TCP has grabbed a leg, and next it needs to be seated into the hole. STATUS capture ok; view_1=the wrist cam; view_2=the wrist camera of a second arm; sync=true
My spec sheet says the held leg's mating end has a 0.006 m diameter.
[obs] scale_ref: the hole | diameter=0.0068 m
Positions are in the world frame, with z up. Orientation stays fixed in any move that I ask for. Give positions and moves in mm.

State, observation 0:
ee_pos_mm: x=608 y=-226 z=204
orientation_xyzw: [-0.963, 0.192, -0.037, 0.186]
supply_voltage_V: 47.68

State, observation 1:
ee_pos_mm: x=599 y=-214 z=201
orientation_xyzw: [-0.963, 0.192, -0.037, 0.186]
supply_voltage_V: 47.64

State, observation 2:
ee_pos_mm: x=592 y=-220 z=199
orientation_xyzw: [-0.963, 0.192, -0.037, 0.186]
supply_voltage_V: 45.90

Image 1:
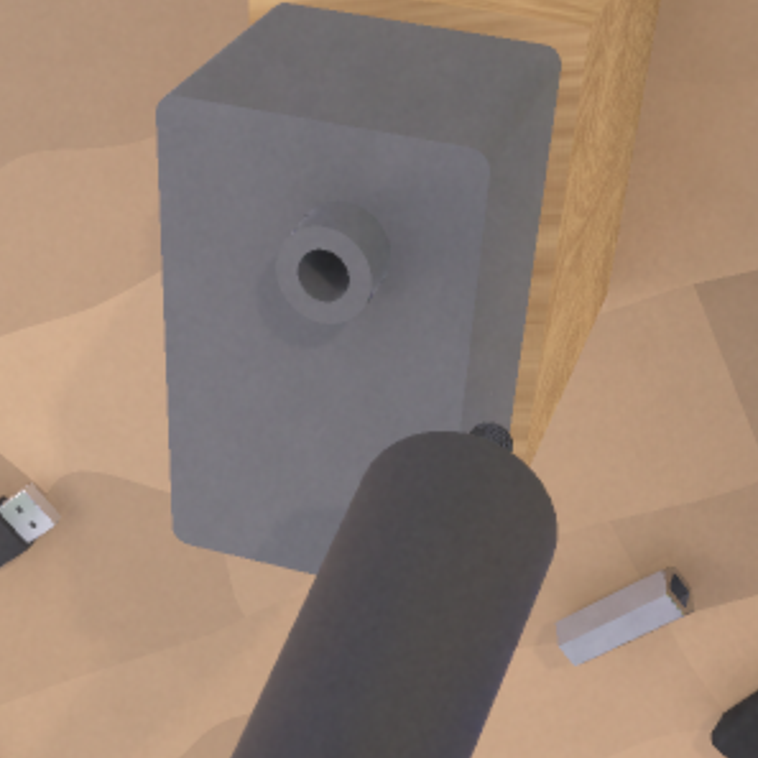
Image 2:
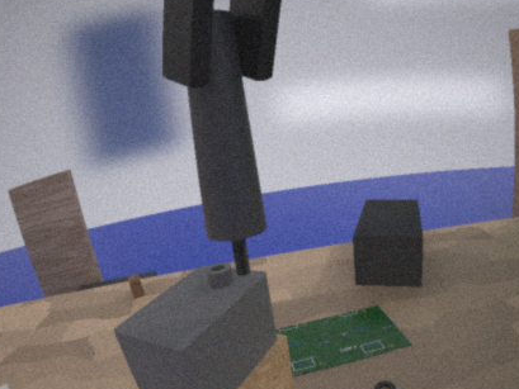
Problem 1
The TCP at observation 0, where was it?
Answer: x=608 y=-226 z=204
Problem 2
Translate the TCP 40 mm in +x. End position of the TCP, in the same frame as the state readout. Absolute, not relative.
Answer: x=632 y=-220 z=199
